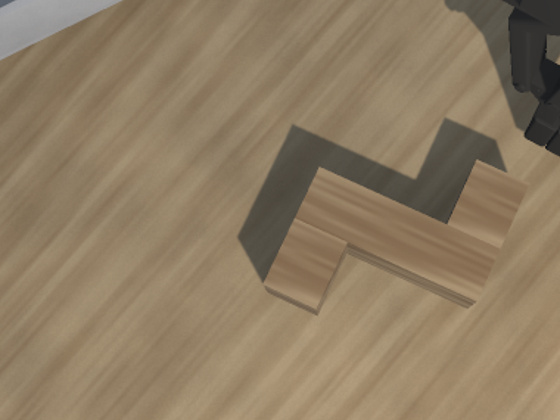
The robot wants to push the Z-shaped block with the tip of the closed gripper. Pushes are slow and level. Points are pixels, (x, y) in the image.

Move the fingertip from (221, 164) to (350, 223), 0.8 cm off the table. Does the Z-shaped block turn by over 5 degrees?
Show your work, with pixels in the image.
In the image, it goes mostly right.
The center of mass is at (395, 239).
The push's line passes through the center of mass.
Pushing right, through the center of mass, slides it with almost no turn.
Answer: No
